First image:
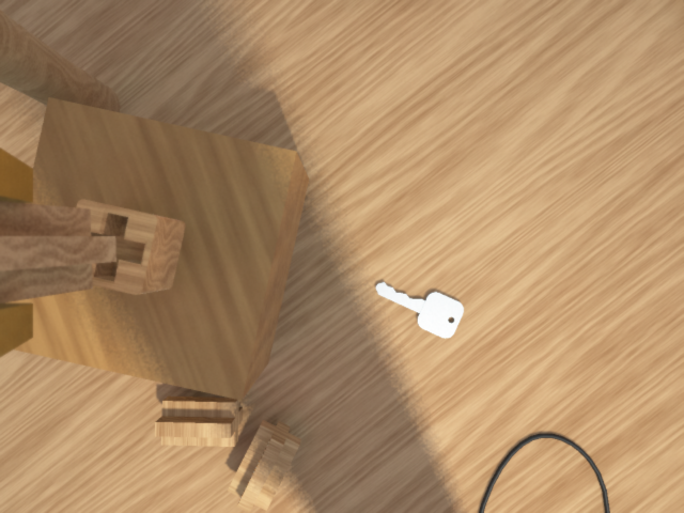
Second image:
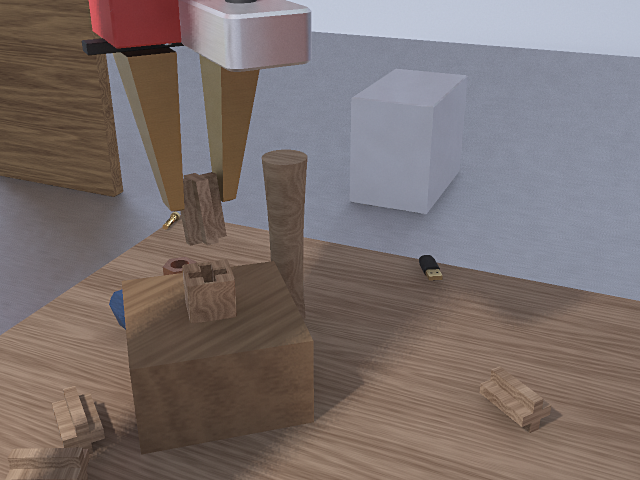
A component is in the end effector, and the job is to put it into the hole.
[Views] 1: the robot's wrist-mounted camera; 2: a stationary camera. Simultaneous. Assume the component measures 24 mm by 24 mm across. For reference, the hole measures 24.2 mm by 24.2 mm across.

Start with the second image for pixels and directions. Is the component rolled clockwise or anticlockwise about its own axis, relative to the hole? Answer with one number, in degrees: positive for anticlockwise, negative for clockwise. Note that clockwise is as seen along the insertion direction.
12
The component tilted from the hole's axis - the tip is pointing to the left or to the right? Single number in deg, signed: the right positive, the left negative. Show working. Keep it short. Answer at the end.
Tip at (206, 239)
30 mm back along its center line: (198, 192)
If it were straight, that would be at (203, 194)
The difference has a component of 4.9 px to the left
At about 1.68 px/mm, that's 4.9 / 1.68 = 2.9 mm
Its rear end leans asin(2.9 / 30) = 6° that way, so its tip points to the right
So: 6
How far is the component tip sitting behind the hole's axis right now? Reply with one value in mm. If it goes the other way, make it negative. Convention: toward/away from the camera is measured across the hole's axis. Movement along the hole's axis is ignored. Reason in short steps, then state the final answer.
The second image: tip at (206, 239), hole at (207, 272)
The first image: tip at (80, 249), hole at (109, 247)
Let g be the gap along the axis, d the offset away from the second image's camera, and s the offset to the right in the second image
s ≈ 0.8 mm
In the second image it looks 20.3 mm out along the axis: 0.88 g + 0.47 d = 20.3
In the first image it looks 7.6 mm out along the axis: 0.49 g + 0.84 d - 0.24 s = 7.6
Solving: g = 26.3 mm, d = -6.1 mm
So: -6.1
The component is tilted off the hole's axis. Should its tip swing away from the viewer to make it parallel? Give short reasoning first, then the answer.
If it were straight, the component would be seen about 65° from end-on
It's seen about 73° from end-on
Its rear end leans 73 - 65 = 8° away from the viewer, so its tip points toward the viewer
So: Yes
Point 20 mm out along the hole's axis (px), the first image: (74, 245)
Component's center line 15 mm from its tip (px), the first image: (36, 250)
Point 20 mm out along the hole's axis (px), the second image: (205, 244)
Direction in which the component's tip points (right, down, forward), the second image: [0.12, 0.94, 0.32]
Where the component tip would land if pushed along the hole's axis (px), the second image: (209, 276)
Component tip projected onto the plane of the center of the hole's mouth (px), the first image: (126, 250)
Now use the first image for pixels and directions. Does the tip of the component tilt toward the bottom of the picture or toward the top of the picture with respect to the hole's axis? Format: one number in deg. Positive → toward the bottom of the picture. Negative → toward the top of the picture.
-3
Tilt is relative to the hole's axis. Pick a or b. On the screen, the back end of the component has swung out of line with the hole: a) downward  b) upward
a
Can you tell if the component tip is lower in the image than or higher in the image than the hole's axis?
Lower
